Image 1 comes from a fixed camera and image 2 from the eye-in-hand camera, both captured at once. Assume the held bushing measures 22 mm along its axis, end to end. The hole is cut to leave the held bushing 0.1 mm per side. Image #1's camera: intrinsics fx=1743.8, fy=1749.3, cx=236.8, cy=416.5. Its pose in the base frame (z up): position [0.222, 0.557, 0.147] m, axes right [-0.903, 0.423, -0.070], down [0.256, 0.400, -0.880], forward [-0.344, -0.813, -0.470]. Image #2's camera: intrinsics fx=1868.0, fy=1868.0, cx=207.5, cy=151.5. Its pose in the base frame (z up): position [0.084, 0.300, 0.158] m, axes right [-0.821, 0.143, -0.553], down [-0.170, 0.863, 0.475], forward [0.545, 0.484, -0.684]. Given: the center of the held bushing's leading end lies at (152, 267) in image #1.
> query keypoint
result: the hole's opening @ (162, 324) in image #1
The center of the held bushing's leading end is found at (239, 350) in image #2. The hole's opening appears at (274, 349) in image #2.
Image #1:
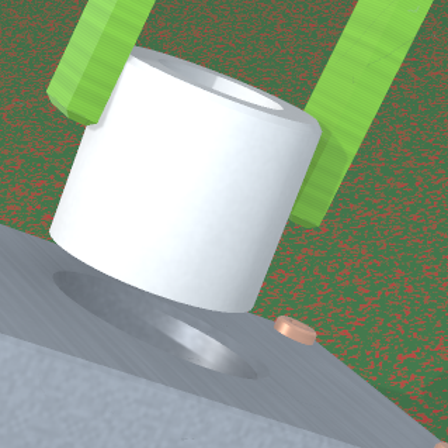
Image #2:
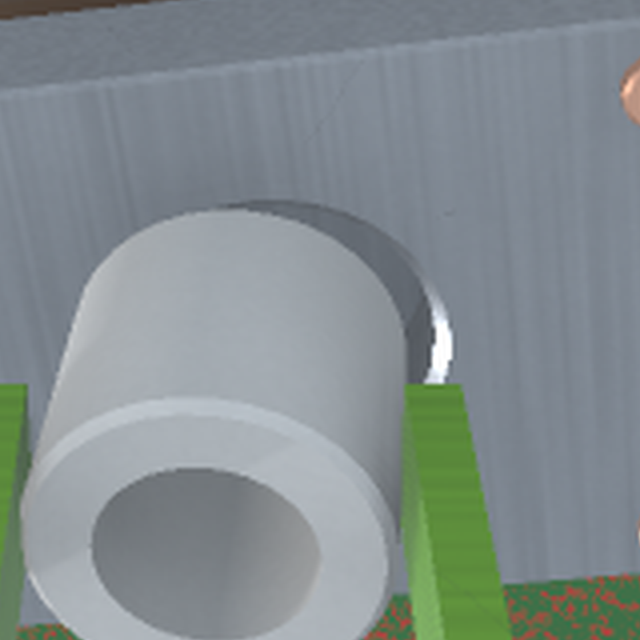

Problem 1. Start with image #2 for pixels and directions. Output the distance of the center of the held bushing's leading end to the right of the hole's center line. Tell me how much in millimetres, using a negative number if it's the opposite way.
-2.7

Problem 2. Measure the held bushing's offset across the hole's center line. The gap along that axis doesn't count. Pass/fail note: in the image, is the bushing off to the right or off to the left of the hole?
Off to the left

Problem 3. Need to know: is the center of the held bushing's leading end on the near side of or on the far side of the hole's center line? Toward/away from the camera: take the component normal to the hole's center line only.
Near side

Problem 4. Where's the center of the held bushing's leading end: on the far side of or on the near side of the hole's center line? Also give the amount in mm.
3.5 mm to the near side
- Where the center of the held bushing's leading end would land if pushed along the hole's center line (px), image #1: (134, 307)
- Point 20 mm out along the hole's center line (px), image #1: (235, 165)
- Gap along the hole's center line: 5.1 mm
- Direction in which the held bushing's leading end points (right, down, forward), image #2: [0.11, -0.51, 0.85]
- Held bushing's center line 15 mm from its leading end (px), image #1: (197, 146)
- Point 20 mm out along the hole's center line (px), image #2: (274, 518)
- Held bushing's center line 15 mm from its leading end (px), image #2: (217, 482)
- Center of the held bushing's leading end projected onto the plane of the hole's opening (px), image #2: (240, 312)

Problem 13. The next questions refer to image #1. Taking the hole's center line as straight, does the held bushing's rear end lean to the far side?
No

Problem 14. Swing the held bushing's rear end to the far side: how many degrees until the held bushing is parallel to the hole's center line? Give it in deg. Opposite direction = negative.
3

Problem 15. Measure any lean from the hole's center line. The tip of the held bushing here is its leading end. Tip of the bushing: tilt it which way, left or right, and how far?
4° to the left

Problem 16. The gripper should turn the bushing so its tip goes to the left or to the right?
So the tip goes to the left.

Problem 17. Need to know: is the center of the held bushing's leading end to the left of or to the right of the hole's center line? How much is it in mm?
3.8 mm left

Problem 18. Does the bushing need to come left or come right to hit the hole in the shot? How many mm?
Right, 3.8 mm
